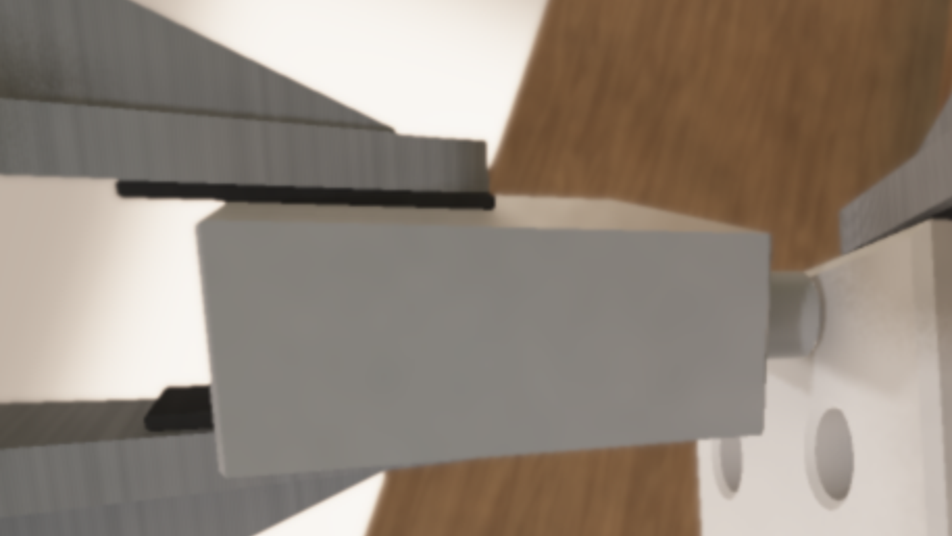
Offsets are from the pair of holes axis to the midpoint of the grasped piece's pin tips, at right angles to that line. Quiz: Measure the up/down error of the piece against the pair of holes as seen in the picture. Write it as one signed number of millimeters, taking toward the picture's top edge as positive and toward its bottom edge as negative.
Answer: +18.4 mm
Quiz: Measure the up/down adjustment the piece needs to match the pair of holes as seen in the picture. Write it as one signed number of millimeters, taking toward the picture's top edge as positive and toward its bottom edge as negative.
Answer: -18.4 mm
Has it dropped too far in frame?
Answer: No
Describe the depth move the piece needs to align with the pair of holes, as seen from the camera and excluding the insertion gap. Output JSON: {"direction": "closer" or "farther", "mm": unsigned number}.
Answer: {"direction": "closer", "mm": 2.2}
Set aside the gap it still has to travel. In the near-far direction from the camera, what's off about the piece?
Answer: It's too far from the camera.
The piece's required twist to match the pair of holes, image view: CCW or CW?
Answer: CCW
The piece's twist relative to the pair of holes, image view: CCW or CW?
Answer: CW
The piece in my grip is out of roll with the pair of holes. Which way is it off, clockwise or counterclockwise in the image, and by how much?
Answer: Clockwise, by 17°.
